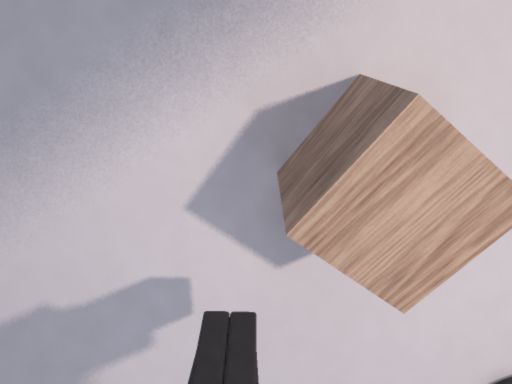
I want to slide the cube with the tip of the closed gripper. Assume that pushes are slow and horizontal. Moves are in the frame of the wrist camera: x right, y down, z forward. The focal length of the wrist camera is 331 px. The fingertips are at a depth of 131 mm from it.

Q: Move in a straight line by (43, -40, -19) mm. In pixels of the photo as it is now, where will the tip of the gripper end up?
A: (351, 239)

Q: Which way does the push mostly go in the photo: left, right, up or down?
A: right

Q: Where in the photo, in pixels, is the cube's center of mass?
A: (380, 185)

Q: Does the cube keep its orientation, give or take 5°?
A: Yes.

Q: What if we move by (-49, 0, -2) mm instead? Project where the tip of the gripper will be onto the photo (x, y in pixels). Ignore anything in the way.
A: (105, 336)
